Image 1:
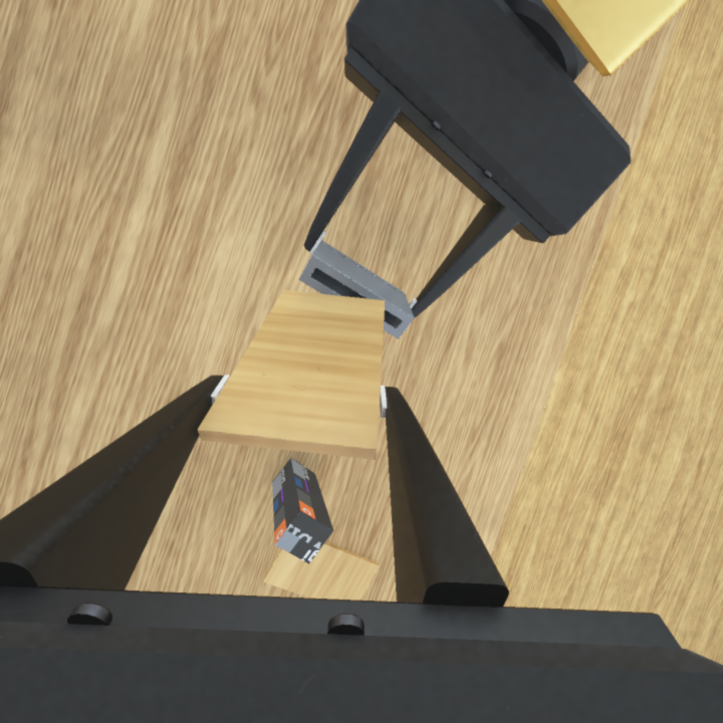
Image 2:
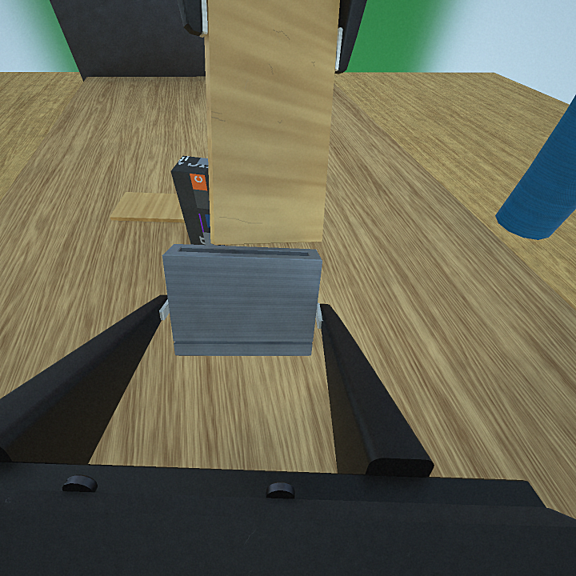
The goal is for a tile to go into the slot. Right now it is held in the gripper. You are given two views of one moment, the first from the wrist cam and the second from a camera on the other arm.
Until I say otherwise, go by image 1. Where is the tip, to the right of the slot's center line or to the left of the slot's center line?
Left
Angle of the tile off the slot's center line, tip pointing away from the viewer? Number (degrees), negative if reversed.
-9
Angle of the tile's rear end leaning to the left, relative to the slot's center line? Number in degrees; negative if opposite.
4
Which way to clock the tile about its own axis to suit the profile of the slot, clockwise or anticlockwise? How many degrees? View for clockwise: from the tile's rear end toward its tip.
Clockwise, 28°
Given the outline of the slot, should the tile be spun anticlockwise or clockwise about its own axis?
Clockwise
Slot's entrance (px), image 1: [357, 299]
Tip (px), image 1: [333, 299]
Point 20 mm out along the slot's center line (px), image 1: [357, 312]
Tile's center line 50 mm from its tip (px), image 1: [316, 352]
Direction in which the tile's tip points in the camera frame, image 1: [0.08, -0.58, 0.81]
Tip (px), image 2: [271, 242]
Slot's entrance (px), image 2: [245, 251]
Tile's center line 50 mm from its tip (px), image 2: [275, 115]
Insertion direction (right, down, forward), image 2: [-0.06, 0.91, 0.42]
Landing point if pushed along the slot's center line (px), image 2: [271, 248]
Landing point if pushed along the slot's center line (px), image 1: [334, 297]
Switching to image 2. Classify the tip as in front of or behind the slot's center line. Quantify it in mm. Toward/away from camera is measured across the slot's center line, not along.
Behind, 6 mm
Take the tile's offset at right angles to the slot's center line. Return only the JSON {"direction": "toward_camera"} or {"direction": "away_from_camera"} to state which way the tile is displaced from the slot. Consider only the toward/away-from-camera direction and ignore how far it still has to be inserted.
{"direction": "away_from_camera"}
